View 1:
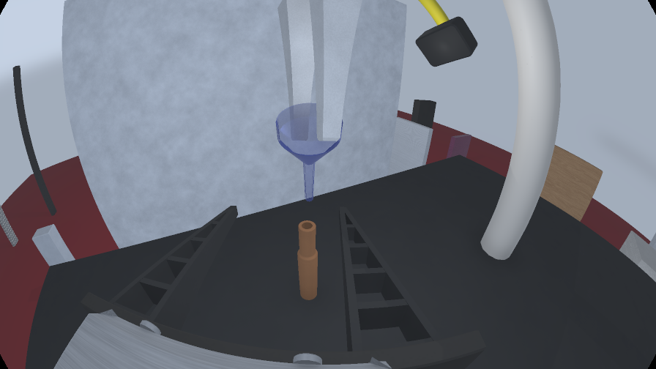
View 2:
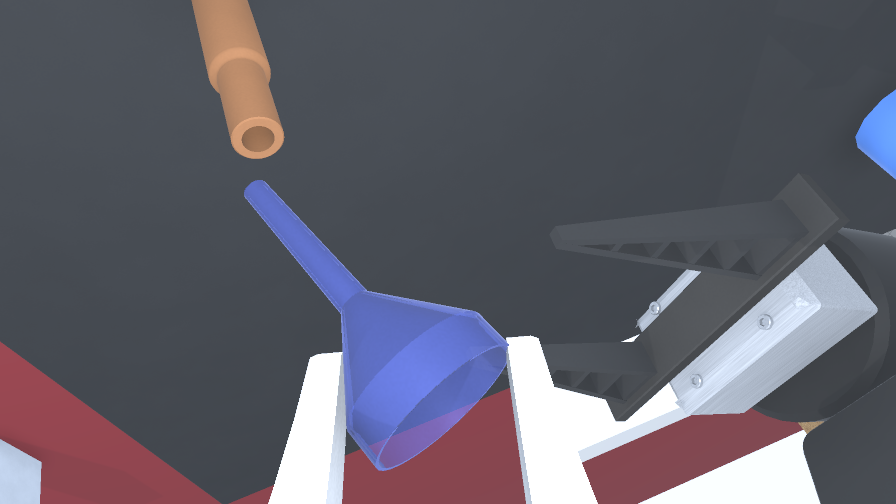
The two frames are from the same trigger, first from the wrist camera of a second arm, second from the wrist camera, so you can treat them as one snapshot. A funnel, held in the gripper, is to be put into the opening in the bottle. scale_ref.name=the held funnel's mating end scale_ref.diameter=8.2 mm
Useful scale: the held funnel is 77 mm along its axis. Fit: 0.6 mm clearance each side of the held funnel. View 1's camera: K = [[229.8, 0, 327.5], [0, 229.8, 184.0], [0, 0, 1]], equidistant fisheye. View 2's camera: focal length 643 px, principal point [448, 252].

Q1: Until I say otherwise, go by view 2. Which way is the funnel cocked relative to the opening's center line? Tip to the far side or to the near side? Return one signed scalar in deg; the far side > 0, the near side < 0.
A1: -7
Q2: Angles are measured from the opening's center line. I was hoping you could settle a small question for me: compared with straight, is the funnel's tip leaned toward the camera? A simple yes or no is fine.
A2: Yes
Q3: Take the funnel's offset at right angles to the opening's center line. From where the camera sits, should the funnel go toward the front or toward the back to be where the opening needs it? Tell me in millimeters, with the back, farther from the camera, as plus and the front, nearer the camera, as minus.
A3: +3.4 mm
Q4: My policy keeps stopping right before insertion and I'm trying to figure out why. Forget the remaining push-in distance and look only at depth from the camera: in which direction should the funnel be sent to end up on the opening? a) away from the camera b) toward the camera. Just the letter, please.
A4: a
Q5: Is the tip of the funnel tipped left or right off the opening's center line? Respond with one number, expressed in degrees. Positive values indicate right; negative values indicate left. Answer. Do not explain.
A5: -21
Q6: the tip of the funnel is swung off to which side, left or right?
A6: left
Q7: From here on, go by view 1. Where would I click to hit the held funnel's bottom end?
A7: [309, 198]
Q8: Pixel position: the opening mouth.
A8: [307, 225]
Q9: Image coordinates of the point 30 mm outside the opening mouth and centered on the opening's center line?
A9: [306, 196]
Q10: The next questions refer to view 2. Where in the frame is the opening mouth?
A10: [258, 139]
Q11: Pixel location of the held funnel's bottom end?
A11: [255, 189]
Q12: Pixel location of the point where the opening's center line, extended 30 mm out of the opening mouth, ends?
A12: [277, 208]
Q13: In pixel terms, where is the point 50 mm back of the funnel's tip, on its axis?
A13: [370, 321]
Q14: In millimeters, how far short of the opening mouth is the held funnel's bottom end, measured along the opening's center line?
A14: 24.8 mm
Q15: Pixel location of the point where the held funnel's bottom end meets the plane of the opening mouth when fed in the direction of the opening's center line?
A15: [240, 133]
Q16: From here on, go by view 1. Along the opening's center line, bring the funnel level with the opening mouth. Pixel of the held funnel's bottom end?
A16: [309, 221]
